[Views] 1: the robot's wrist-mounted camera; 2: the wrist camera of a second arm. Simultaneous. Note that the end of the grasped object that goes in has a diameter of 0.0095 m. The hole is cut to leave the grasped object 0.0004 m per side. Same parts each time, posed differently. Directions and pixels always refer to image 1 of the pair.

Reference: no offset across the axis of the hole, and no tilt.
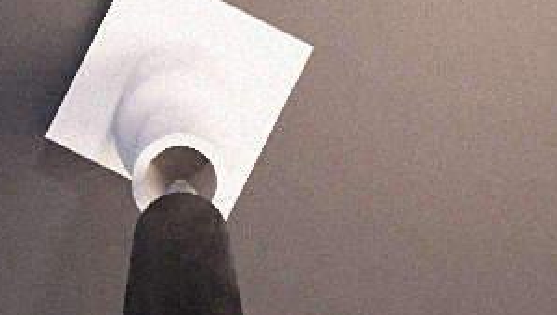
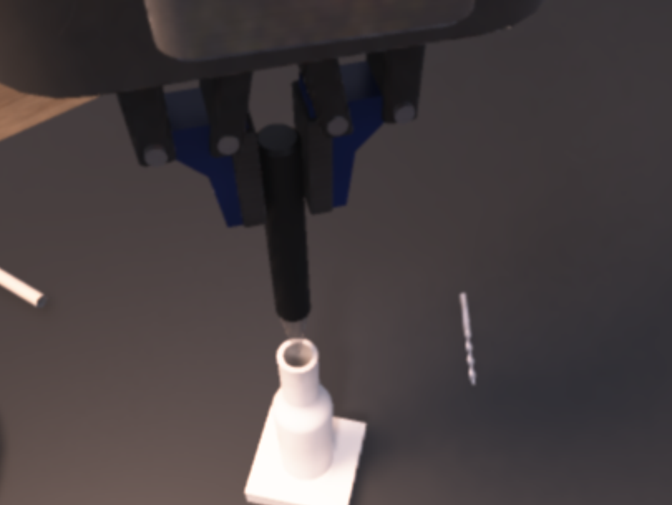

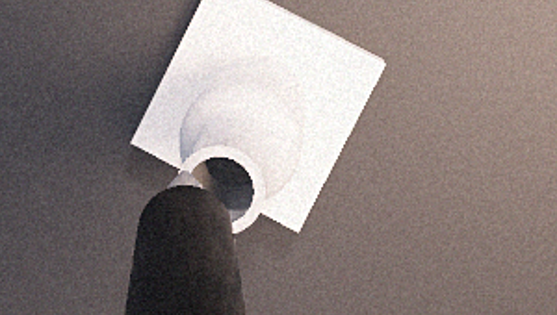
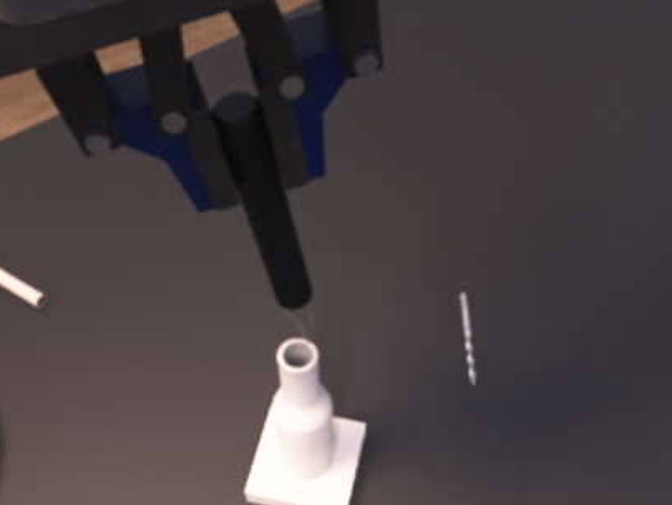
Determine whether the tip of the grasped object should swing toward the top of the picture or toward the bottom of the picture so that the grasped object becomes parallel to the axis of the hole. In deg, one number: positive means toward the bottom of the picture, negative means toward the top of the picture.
1
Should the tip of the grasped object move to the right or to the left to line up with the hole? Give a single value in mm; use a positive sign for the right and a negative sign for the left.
3.3
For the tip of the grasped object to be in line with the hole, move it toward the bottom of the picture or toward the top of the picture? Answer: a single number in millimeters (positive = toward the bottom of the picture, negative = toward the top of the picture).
5.4
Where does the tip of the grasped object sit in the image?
(185, 176)
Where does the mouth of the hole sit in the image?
(220, 190)

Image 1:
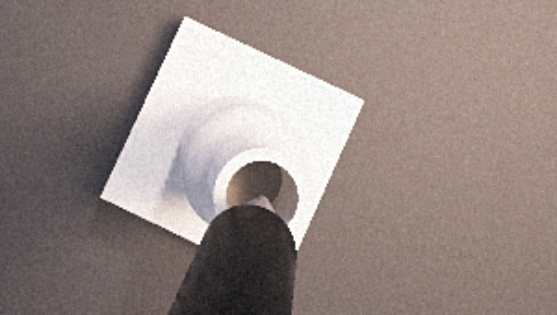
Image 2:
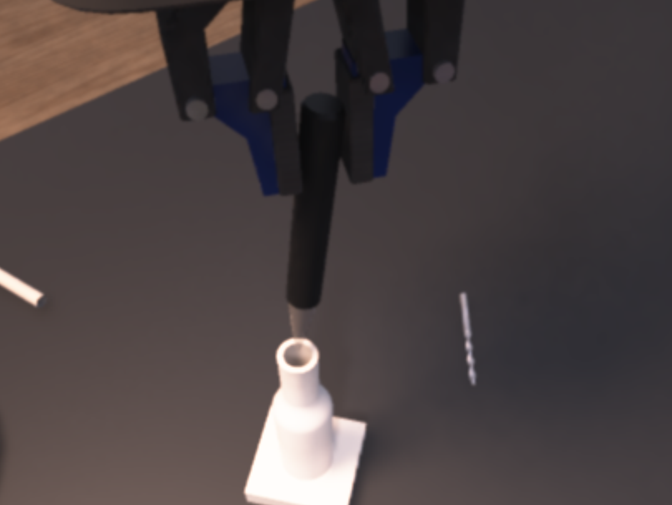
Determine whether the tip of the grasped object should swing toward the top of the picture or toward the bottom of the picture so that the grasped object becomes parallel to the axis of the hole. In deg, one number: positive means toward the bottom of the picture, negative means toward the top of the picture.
5
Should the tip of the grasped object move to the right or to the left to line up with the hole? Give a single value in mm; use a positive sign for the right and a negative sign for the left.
0.3
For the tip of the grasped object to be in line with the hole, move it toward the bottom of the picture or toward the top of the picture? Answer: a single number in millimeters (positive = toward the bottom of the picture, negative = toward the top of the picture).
-0.2
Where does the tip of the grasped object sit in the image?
(261, 202)
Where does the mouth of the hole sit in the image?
(262, 197)
